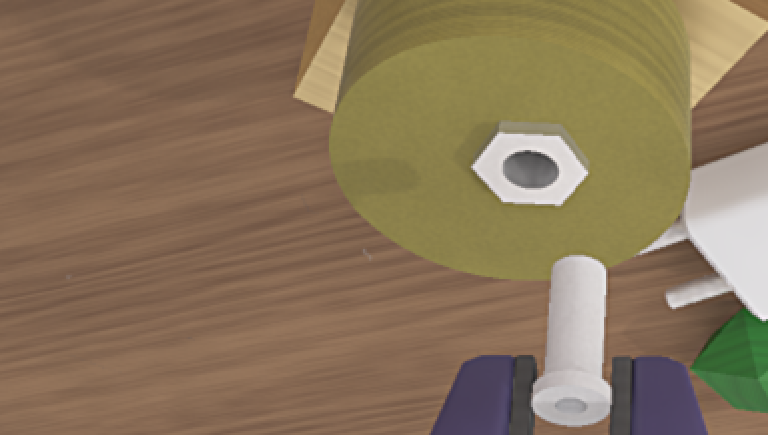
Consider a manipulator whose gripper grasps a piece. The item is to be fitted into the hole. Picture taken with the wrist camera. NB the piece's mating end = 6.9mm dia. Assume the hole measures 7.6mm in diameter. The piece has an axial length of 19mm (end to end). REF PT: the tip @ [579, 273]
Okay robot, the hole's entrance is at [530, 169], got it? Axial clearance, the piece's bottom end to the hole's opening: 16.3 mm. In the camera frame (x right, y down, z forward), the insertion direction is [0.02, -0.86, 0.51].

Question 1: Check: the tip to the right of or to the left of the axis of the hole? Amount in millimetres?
Right, 7 mm
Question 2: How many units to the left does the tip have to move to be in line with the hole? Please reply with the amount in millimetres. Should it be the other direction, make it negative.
7
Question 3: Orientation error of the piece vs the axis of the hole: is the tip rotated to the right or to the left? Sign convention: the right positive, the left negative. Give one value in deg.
0
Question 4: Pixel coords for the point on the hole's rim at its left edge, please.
[501, 167]
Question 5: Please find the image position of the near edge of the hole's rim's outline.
[531, 150]
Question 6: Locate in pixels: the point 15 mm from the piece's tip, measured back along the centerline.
[573, 375]
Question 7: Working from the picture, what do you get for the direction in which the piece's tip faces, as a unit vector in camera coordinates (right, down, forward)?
[0.02, -0.86, 0.51]
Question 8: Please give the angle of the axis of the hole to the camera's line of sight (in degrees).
49°
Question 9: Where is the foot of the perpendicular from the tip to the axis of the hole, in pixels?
[521, 270]
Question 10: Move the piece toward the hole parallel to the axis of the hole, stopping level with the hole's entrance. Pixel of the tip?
[585, 172]
